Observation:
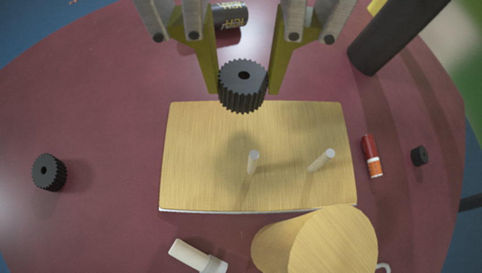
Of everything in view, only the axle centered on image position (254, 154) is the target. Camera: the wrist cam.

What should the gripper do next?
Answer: Swing the grasped gear's rear end 5° to the left and 5° toward the viewer, pivoting on its leading end. Move the grasped gear 9.7 mm to the right and 37.3 mm toward the viewer. Then slide it straight on.
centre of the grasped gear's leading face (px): (241, 95)
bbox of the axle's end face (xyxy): [248, 149, 259, 159]
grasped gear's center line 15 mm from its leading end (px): (243, 79)
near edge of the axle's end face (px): (253, 159)
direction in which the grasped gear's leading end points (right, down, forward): [-0.10, 0.46, 0.89]
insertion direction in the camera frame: [0.00, 0.38, 0.92]
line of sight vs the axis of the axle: 18°
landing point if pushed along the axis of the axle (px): (241, 98)
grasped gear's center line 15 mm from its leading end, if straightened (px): (241, 81)
